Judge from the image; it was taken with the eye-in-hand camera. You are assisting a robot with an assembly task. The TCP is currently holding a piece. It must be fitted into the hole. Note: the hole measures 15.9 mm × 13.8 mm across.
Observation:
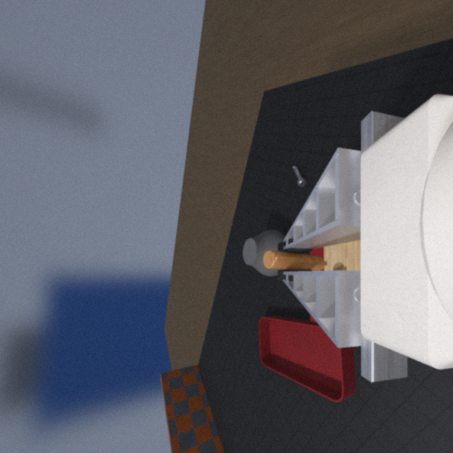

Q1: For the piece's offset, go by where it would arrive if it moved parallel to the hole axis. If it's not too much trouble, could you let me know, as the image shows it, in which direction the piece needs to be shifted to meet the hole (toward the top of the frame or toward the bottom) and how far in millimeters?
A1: Toward the bottom of the frame, 3.8 mm
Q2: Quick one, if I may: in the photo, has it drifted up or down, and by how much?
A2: Up, 3.8 mm
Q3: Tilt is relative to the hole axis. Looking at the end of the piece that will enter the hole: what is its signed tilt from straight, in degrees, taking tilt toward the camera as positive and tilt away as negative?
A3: -3°
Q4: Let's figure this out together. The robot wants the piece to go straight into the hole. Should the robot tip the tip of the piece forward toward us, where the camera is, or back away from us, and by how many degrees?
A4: Forward toward us, 3 degrees.
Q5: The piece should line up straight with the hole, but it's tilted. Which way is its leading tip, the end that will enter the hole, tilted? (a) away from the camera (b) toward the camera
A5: a
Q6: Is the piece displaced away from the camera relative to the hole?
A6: No
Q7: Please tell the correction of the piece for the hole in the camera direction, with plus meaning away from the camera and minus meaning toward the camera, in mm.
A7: +6.3 mm
